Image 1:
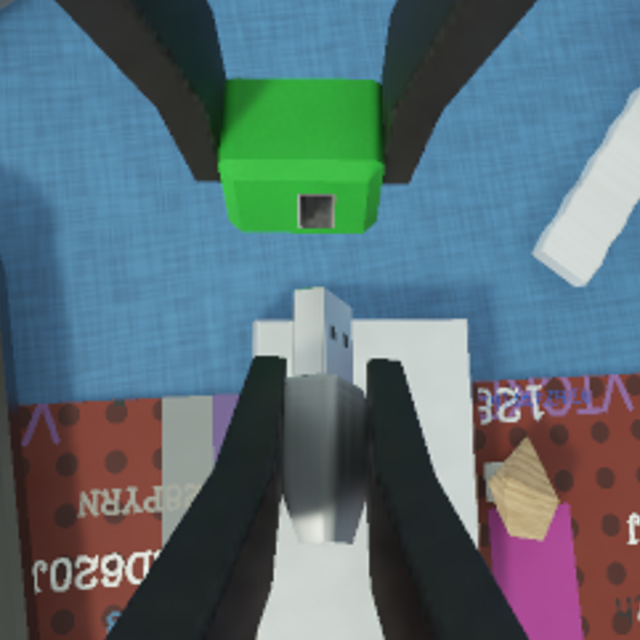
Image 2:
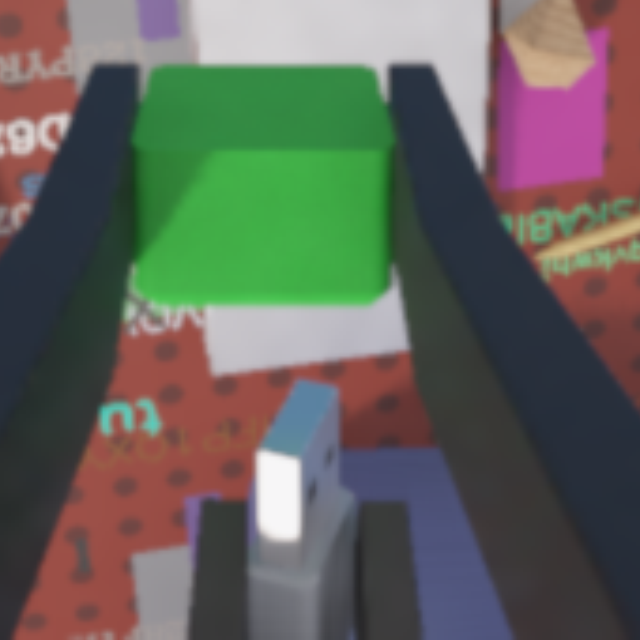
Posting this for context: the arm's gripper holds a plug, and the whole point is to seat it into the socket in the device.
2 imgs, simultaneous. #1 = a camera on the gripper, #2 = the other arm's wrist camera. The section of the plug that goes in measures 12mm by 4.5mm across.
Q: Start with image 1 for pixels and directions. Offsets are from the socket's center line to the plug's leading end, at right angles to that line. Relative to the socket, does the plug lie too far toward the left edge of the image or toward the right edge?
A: It lies too far toward the right edge.
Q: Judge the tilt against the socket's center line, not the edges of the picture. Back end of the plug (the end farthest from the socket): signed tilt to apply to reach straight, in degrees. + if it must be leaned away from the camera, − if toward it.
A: -4°
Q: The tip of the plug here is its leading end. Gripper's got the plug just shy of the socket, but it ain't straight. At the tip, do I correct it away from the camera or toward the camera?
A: Away
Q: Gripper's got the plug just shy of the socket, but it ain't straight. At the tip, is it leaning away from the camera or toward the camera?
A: Toward
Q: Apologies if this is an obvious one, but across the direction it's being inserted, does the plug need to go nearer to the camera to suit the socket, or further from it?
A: further
